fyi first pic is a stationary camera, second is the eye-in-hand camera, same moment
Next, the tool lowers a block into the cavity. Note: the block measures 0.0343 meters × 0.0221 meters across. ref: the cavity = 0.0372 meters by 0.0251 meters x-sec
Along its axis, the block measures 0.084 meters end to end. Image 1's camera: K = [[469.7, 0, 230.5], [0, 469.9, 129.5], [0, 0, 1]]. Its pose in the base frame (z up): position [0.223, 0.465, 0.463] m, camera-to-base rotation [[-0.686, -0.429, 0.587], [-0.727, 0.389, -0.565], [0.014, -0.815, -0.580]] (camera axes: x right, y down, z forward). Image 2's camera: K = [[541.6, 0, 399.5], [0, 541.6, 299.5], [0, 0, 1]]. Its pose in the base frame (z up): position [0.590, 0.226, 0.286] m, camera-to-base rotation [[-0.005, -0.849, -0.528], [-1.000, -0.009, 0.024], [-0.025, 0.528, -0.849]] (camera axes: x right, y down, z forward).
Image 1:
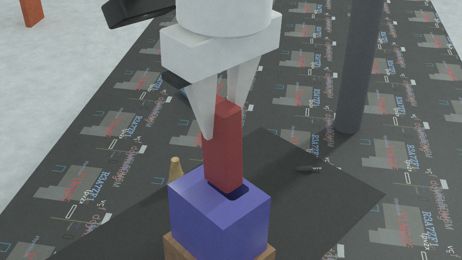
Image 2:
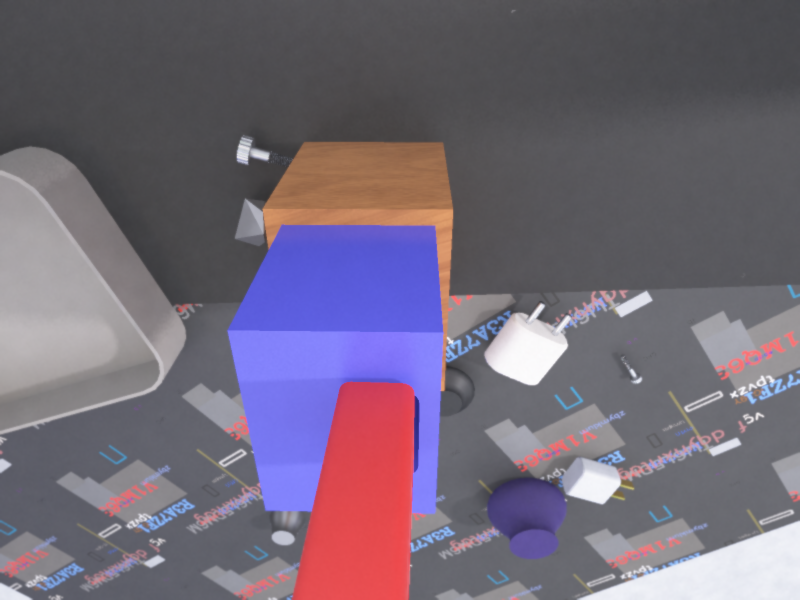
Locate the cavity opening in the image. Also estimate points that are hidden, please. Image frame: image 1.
[228, 185]
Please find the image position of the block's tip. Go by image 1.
[223, 180]
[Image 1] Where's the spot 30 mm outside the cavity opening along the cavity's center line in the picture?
[228, 161]
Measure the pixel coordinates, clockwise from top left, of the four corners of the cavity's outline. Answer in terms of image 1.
[205, 181], [224, 170], [251, 189], [232, 202]
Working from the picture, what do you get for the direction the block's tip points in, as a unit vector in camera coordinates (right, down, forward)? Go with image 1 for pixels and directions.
[0.02, 0.82, 0.57]
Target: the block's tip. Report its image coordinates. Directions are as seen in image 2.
[378, 425]
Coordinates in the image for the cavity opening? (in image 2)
[379, 435]
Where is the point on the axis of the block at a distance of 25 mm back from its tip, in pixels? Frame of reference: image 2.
[370, 490]
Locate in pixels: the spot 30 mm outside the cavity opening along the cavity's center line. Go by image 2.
[372, 518]
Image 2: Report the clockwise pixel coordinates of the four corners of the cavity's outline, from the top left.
[335, 390], [419, 391], [418, 476], [343, 474]
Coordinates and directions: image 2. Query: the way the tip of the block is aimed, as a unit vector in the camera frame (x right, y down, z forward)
[0.05, -0.50, 0.86]
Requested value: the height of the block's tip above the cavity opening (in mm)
2.0
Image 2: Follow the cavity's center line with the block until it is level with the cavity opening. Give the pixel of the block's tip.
[378, 420]
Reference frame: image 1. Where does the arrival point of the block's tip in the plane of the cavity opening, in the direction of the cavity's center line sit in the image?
[223, 182]
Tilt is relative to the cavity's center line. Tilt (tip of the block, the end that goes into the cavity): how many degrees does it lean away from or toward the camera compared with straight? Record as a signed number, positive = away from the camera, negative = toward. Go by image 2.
2°
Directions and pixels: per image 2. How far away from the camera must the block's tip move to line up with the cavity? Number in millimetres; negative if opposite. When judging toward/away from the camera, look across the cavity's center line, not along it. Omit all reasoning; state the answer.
6.6
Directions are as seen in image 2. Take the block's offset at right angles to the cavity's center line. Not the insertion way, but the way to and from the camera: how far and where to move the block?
6.6 mm farther from the camera
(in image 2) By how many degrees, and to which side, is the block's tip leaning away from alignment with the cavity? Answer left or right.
2 degrees, right
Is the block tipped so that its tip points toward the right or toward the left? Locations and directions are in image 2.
Its tip points toward the right.
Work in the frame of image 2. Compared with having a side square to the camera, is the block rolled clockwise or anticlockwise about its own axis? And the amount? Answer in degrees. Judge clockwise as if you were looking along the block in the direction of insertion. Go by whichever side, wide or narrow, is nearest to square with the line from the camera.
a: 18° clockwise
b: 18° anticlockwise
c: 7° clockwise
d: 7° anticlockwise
d
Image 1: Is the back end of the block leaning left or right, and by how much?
Left, 2°
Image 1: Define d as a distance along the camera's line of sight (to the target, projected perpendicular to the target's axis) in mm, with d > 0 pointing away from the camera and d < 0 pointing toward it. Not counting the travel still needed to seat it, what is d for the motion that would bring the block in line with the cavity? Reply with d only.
-4.8
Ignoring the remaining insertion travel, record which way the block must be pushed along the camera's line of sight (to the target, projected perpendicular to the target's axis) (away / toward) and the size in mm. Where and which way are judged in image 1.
Toward, 4.8 mm
